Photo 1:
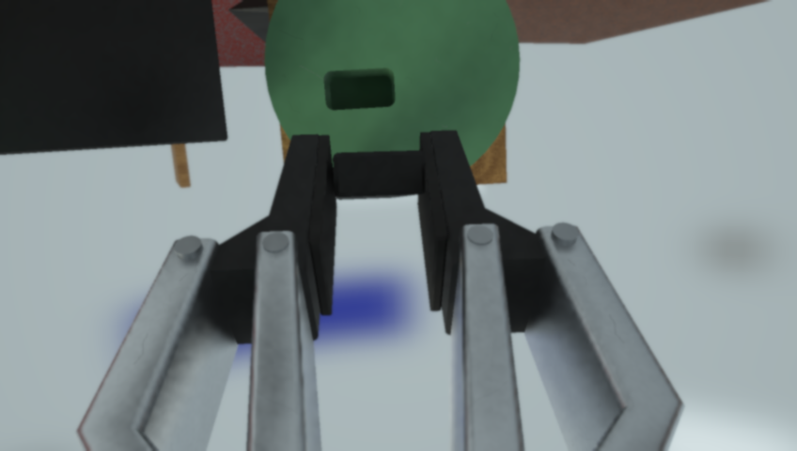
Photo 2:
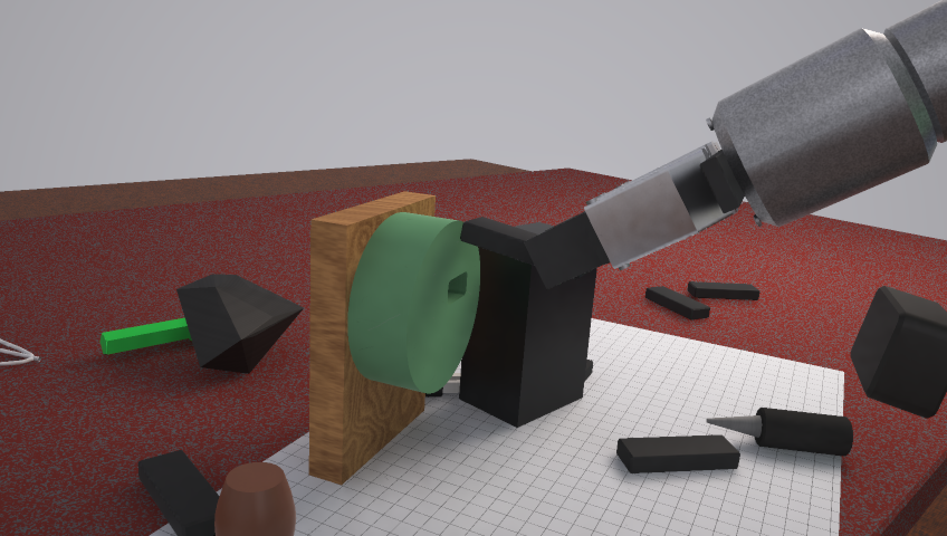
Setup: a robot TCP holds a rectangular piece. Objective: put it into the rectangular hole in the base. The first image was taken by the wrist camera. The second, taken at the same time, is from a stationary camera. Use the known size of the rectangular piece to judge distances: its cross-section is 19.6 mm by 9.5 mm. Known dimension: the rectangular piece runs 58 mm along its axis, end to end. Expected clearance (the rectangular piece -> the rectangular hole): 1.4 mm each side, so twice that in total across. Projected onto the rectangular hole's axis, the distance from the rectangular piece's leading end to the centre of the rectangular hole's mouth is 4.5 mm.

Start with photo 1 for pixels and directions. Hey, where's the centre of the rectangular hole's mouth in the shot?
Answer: (359, 89)
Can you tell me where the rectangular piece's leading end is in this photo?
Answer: (365, 184)
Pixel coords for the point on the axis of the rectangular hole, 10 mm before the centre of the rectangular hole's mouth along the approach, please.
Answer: (358, 86)
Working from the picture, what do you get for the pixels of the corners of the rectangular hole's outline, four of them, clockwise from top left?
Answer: (323, 71), (393, 67), (395, 106), (326, 110)
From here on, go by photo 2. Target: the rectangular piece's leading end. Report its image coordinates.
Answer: (470, 227)
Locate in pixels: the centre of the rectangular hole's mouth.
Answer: (457, 288)
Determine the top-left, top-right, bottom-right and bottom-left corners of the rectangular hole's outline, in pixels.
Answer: (448, 281), (467, 270), (466, 294), (447, 306)
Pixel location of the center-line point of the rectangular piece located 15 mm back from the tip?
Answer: (498, 237)
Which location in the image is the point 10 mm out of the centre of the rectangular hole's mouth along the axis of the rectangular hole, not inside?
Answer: (476, 291)
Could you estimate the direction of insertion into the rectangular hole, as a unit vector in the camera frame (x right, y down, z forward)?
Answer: [-0.92, -0.16, 0.35]
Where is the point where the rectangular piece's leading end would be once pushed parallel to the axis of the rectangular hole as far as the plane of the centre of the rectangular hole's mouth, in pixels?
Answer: (461, 226)
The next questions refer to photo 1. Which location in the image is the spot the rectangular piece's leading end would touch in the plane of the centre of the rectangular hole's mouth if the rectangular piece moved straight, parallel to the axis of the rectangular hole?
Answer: (366, 182)
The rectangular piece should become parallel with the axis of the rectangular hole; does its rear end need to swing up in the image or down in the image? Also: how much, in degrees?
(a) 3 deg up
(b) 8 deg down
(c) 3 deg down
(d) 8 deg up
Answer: b
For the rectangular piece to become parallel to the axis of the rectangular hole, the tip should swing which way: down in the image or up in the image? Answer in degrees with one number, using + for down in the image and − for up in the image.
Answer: -8
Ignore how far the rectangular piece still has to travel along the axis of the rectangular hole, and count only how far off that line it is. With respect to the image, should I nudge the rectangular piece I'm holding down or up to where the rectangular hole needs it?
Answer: up
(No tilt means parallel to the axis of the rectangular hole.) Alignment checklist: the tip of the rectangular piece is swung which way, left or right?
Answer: left
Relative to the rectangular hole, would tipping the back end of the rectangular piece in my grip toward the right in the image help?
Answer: No
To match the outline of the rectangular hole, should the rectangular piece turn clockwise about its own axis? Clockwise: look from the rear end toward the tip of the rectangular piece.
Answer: no
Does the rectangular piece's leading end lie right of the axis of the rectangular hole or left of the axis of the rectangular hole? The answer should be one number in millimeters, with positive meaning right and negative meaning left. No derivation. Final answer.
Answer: 1.7
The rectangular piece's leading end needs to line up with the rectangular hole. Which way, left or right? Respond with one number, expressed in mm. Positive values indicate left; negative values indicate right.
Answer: 1.7
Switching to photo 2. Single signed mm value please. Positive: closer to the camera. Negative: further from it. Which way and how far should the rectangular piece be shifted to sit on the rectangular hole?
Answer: -8.4
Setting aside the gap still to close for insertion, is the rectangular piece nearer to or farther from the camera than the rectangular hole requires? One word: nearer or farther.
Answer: nearer
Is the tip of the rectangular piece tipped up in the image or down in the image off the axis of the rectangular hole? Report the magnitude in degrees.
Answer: 9 deg up
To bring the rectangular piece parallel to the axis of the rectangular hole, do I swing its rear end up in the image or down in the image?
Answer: up
